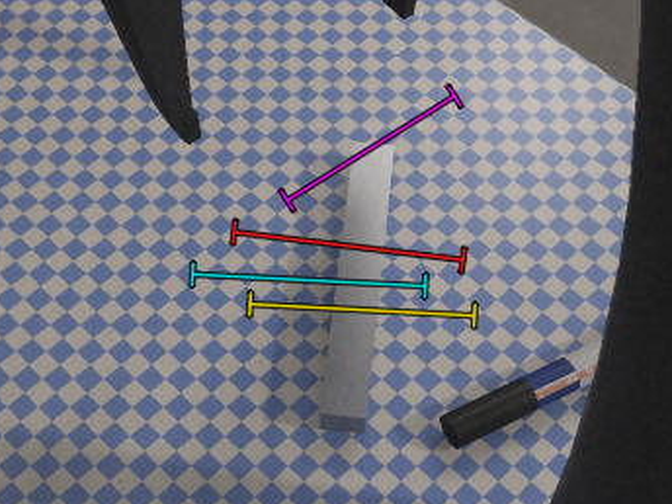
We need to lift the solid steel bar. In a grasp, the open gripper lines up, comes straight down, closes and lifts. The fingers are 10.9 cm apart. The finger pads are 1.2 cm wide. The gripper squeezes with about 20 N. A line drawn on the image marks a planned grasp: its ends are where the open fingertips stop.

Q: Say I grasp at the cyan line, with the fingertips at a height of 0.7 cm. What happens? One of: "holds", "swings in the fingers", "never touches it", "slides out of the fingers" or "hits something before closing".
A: holds
